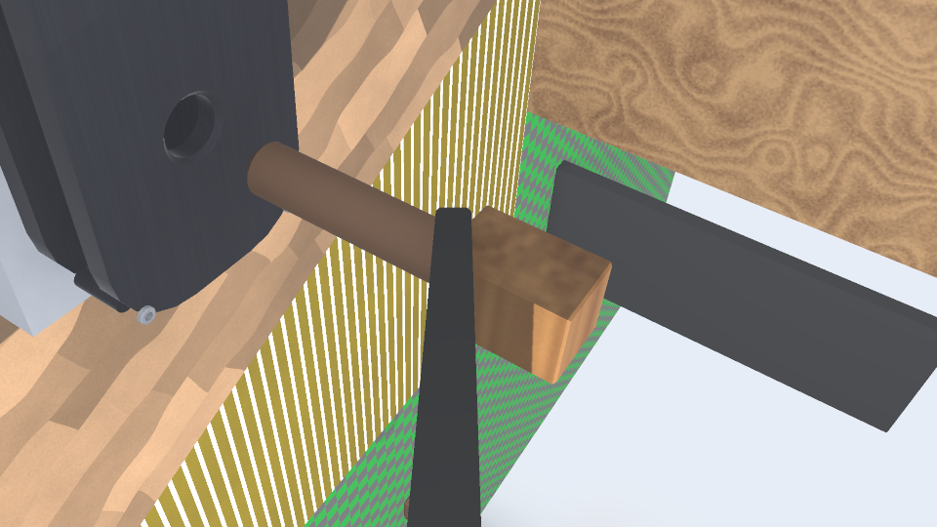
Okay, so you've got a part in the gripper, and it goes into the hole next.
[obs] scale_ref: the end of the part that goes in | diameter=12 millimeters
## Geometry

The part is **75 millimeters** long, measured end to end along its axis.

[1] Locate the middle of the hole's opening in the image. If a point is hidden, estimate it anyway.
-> (194, 128)

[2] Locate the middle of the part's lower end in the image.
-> (260, 165)

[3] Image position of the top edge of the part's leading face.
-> (268, 147)

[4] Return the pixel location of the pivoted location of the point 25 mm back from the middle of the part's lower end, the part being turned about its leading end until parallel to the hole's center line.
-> (356, 212)

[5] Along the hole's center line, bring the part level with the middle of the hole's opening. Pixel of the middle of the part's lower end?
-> (222, 146)

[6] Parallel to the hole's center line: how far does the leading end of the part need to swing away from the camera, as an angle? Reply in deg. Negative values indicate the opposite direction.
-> 0

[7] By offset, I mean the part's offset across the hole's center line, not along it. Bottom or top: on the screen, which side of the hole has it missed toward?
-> bottom

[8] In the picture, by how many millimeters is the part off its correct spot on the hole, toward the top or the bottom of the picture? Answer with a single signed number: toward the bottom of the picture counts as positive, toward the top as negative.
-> +0.7 mm

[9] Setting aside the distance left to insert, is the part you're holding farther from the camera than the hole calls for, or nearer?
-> Farther
